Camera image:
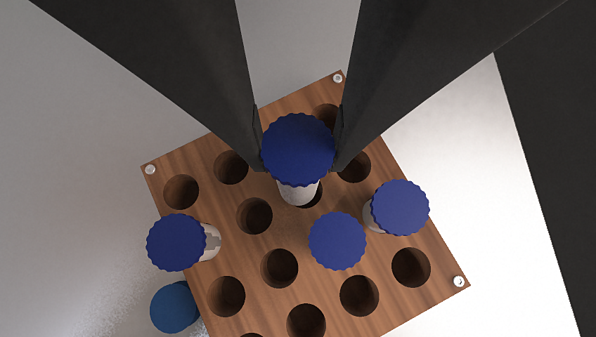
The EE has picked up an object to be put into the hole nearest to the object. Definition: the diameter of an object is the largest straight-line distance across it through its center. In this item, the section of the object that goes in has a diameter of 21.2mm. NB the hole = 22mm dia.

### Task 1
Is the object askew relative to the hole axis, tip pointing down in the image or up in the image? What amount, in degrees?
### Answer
down, 1°
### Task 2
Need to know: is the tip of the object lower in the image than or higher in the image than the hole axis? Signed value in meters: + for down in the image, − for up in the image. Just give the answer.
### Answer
-0.0001
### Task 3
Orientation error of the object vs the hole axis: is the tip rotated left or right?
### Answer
left
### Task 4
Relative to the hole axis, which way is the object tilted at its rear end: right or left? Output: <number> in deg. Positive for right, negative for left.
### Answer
2
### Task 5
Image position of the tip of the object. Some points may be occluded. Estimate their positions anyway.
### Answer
(297, 187)
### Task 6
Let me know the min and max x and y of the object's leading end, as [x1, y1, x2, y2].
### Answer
[281, 171, 314, 203]
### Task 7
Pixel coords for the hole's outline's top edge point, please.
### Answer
(304, 172)
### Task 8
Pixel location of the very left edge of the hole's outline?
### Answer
(285, 190)
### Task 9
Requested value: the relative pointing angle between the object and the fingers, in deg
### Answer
6°
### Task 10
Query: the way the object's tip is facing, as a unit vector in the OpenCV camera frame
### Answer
[0.00, 0.24, 0.97]
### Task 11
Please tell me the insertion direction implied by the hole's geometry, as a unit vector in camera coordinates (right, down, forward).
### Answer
[0.03, 0.22, 0.97]
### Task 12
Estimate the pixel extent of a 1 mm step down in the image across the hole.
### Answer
1.7
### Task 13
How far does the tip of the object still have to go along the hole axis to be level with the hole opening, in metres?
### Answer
Unclear from nearly end-on: about 0.0000 to 0.0120 m. A side view would settle it.
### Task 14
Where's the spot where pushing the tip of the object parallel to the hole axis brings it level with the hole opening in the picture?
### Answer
(298, 190)
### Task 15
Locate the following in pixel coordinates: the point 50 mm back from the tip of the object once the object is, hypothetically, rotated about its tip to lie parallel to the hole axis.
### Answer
(294, 167)
